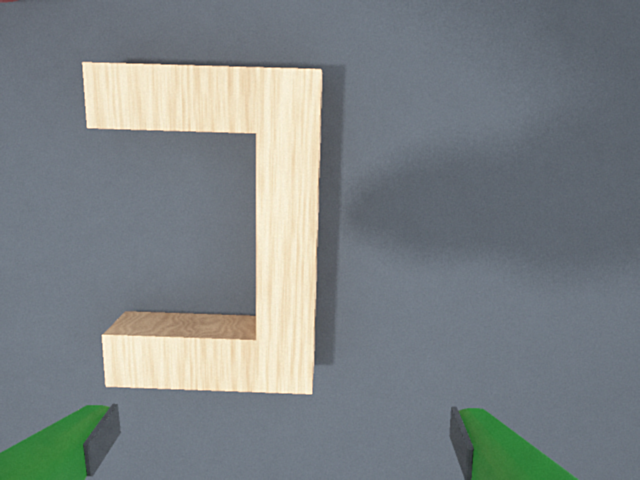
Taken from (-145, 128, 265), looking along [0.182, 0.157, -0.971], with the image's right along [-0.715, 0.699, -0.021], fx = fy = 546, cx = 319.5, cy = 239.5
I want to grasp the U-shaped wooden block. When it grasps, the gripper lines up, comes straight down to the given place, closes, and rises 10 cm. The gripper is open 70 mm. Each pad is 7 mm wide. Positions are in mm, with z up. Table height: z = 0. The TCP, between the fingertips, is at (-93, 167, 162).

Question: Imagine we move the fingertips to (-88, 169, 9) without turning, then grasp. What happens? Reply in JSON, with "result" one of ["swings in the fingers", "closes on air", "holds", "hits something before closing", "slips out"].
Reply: {"result": "holds"}

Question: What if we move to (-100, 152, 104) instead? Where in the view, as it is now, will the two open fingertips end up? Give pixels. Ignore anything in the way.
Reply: (166, 267) and (394, 267)

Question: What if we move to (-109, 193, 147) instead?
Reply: (265, 409) and (557, 411)
